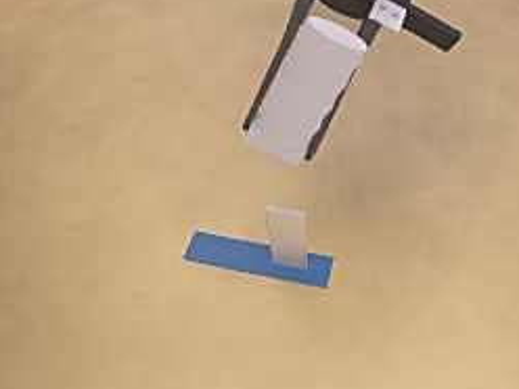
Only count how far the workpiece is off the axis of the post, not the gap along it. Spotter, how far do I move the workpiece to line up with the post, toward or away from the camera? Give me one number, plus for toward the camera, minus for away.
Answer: -4.5 mm
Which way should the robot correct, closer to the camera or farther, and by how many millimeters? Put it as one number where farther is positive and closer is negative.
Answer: +4.5 mm
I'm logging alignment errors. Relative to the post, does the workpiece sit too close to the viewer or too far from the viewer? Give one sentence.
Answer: It sits too close to the viewer.
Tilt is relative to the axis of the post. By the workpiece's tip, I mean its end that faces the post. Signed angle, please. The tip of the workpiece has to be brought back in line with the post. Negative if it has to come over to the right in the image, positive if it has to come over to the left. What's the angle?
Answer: -23°
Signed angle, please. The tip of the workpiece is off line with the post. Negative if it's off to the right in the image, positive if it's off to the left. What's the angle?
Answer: 23°
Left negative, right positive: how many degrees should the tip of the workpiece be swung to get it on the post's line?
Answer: 23°
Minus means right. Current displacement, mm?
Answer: 3.0 mm
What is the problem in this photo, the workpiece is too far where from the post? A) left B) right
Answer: A
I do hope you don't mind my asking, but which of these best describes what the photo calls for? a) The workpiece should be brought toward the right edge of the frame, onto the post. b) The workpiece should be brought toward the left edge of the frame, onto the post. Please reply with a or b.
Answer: a
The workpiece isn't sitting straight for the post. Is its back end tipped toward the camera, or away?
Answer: Toward
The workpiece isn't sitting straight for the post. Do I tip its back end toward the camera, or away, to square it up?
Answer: Away
